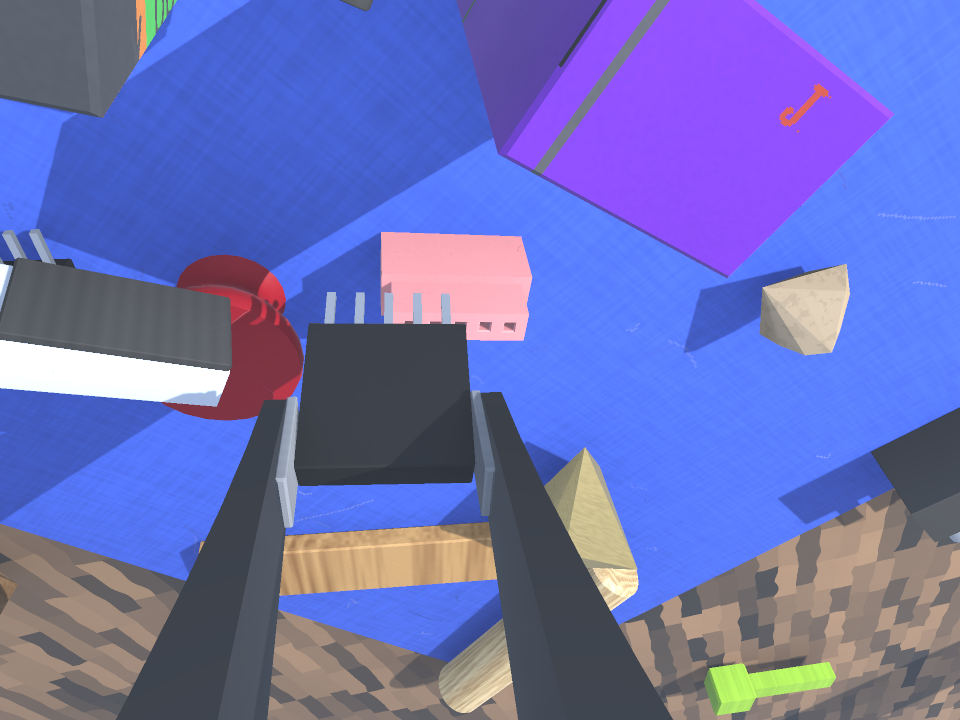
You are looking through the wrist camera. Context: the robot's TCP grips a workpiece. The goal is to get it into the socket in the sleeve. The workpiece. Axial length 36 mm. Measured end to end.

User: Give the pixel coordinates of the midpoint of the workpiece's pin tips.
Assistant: (388, 295)
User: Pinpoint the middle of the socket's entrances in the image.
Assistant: (460, 326)
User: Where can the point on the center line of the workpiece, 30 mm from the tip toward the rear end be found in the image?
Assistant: (386, 440)
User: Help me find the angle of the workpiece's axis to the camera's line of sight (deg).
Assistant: 48°
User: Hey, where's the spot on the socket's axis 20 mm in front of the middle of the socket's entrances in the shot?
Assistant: (469, 398)
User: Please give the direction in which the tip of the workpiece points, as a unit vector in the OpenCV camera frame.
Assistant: [-0.06, -0.80, 0.60]
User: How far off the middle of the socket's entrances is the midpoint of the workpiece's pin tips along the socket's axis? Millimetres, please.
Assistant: 6.5 mm
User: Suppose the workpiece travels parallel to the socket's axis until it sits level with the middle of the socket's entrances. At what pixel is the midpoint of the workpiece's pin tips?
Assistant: (388, 273)
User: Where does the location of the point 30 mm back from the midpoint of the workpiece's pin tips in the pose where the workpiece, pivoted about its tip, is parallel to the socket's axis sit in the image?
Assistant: (392, 420)
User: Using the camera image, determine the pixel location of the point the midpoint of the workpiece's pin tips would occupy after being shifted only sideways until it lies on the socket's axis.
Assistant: (463, 348)
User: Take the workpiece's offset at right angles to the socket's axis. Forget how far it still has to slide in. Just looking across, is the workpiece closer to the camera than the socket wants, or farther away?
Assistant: closer
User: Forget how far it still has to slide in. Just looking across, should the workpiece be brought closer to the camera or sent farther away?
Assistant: farther away
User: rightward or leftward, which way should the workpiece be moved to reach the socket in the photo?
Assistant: rightward
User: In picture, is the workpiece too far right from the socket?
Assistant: No
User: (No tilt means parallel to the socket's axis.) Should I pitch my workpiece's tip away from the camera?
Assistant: Yes.
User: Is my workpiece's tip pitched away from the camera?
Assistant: No.
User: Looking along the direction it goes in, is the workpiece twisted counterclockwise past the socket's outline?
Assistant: Yes.
